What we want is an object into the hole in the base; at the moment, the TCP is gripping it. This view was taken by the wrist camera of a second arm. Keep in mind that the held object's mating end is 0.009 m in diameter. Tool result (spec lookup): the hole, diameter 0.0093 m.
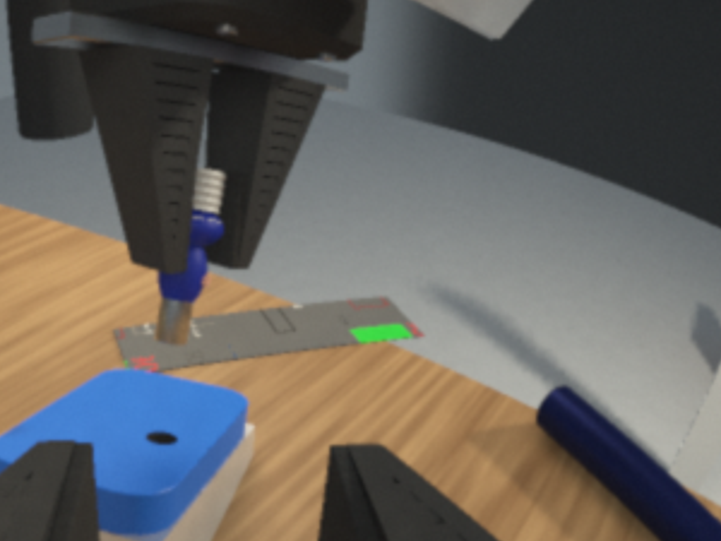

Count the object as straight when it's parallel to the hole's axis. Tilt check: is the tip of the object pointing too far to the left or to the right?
left

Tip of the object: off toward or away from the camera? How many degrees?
Toward, 5.3°

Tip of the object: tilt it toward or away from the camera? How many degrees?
Away, 5.3°
